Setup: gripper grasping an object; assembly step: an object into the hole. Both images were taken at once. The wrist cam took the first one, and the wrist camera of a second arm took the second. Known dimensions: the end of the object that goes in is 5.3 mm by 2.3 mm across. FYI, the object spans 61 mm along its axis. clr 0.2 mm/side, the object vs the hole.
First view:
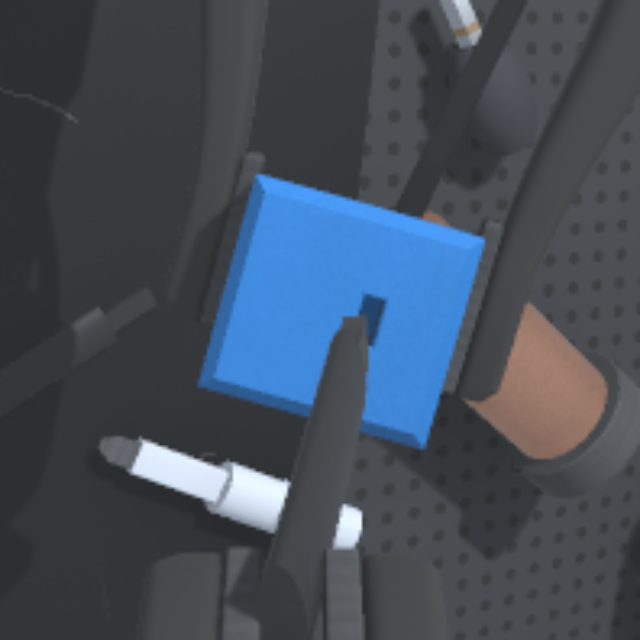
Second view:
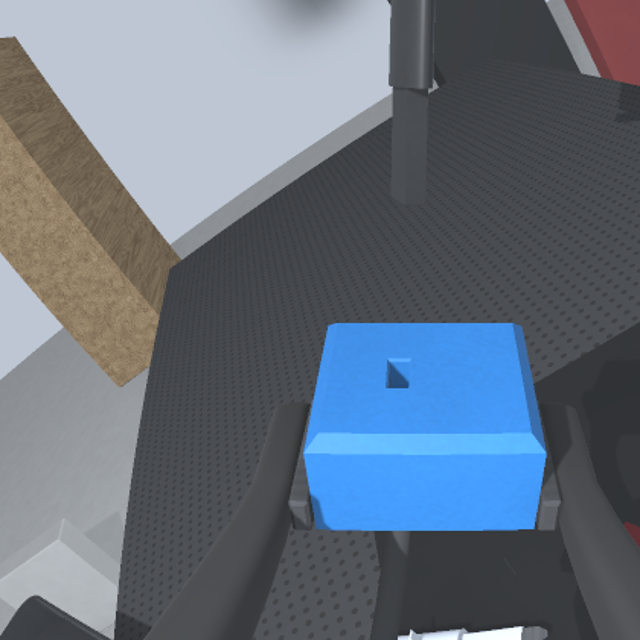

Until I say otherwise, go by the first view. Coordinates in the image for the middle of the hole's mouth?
[368, 321]

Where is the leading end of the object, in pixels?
[356, 340]

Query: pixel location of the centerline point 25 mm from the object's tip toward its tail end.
[334, 427]

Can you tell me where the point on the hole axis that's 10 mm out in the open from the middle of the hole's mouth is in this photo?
[368, 329]

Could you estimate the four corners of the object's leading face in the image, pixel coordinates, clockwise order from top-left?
[343, 315], [366, 314], [369, 364], [347, 364]

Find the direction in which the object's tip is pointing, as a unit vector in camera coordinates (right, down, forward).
[0.12, -0.36, 0.93]

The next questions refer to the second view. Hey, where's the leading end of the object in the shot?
[407, 200]

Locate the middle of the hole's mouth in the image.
[398, 373]

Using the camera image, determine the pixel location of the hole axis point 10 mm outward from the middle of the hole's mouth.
[397, 308]

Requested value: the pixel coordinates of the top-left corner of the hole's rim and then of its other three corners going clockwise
[389, 359], [409, 359], [408, 386], [387, 386]

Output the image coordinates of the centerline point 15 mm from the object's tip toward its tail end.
[410, 65]

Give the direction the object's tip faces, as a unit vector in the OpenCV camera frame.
[-0.03, 0.93, 0.37]

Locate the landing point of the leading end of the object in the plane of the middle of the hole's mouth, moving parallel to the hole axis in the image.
[409, 372]

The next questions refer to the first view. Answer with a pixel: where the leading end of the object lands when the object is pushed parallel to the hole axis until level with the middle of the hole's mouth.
[356, 318]

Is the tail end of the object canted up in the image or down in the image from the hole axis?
Down

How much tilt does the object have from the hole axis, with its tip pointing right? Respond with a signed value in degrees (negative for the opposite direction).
4.4

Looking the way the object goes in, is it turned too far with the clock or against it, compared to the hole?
Against it

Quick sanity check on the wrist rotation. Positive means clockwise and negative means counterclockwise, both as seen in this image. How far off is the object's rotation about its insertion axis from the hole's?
-18.9°

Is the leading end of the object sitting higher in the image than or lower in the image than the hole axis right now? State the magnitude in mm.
0.3 mm higher

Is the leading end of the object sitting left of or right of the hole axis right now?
Left

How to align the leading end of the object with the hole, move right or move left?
Right

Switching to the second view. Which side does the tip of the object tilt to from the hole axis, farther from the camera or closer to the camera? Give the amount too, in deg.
12.5 deg closer

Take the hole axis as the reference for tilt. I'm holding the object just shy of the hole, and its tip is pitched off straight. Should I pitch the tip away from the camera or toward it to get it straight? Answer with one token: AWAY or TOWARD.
AWAY
